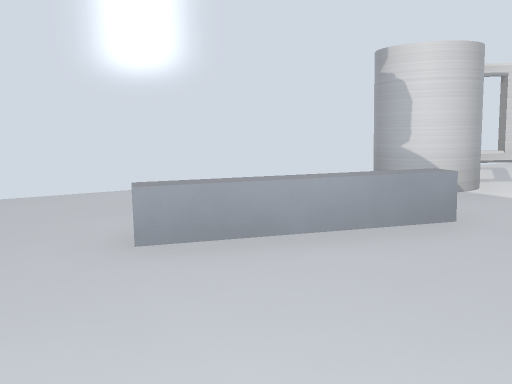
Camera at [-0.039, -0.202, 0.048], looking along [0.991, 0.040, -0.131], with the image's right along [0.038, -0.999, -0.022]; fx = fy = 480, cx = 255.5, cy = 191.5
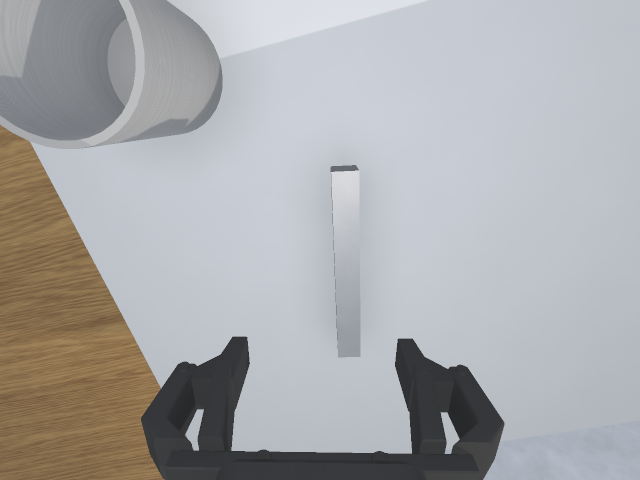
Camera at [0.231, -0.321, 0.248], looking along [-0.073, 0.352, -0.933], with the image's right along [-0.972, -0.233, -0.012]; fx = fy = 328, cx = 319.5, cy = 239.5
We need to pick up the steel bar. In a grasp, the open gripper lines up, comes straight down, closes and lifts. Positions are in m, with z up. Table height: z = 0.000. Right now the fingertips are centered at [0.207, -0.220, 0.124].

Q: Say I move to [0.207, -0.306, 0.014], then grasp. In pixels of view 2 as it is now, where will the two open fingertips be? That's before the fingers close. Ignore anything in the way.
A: [303, 144] and [403, 145]

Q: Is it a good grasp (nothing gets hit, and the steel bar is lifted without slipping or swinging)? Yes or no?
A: No
